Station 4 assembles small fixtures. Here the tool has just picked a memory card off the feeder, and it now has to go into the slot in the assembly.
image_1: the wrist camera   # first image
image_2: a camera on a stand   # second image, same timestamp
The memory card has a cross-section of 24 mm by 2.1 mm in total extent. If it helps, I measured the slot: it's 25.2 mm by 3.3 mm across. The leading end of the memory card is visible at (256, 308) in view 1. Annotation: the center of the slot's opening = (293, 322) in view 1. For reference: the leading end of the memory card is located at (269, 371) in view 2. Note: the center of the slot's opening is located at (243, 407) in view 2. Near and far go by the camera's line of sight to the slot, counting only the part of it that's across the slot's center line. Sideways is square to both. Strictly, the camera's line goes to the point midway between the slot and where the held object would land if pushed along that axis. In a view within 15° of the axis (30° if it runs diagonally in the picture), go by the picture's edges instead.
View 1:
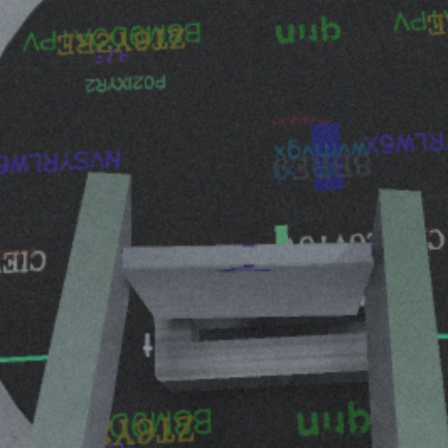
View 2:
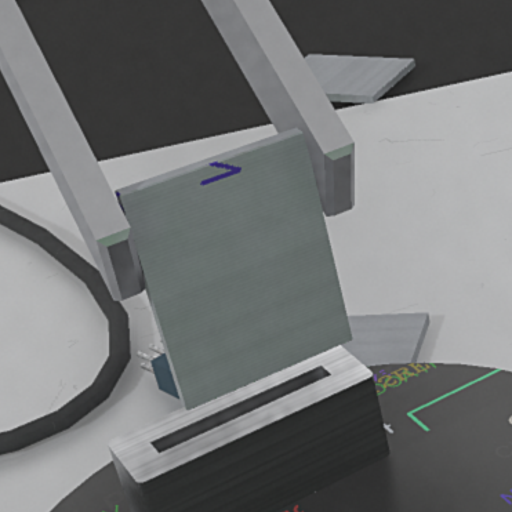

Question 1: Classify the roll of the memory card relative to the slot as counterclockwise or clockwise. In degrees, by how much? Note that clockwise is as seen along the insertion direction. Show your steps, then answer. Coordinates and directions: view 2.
Across its leading end, its midline runs from (184, 408) to (349, 337)
Matched to the slot, that would run from (185, 409) to (348, 336)
So it's rolled about 2° clockwise
=> clockwise, 2°
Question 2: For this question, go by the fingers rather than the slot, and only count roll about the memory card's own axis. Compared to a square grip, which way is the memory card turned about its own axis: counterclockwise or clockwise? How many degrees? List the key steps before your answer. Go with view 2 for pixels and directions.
Across its leading end, its midline runs from (184, 408) to (349, 337)
Square in the fingers, that would run from (182, 405) to (352, 339)
So it's rolled about 4° counterclockwise
=> counterclockwise, 4°
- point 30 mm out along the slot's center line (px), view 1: (291, 277)
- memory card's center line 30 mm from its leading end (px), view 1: (247, 259)
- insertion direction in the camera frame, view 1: [0.02, 0.38, 0.93]
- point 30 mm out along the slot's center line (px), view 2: (189, 213)
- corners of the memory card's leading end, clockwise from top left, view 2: (181, 405), (346, 334), (353, 340), (187, 411)
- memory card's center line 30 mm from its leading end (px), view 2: (215, 174)
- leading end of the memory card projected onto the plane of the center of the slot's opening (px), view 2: (276, 398)
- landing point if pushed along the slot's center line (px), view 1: (257, 314)
